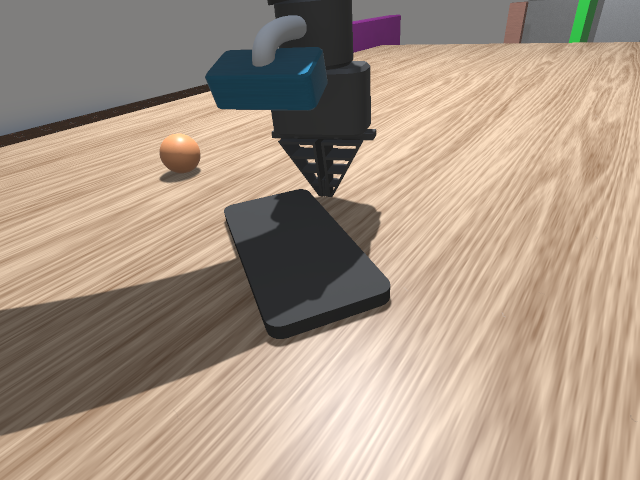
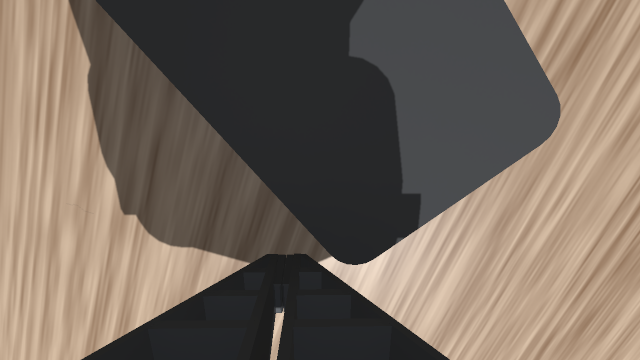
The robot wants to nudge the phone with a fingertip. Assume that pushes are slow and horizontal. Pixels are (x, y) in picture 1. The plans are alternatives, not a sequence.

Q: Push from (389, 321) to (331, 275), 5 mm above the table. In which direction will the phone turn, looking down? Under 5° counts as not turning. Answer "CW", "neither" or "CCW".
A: neither

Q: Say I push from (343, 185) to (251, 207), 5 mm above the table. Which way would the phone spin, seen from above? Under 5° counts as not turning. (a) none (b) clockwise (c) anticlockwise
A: c

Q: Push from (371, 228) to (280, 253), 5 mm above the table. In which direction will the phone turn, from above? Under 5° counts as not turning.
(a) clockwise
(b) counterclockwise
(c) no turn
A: a

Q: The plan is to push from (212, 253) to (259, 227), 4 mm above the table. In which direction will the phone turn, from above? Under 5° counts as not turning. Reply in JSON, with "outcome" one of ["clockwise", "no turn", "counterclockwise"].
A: {"outcome": "clockwise"}

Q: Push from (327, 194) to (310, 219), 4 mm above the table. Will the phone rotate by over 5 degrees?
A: Yes.

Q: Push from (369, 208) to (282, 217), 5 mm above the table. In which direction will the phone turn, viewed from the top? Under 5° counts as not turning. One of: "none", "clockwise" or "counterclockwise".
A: counterclockwise

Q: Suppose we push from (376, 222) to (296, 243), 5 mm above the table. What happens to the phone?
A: It slides along with almost no turn.

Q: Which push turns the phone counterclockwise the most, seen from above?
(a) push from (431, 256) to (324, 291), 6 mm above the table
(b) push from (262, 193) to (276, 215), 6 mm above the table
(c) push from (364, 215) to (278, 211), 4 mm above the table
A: (c)

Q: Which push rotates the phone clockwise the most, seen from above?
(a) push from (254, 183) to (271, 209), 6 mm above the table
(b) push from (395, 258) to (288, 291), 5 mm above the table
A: (b)

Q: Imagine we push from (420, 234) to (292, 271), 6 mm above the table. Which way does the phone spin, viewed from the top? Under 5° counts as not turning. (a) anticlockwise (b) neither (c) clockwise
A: c
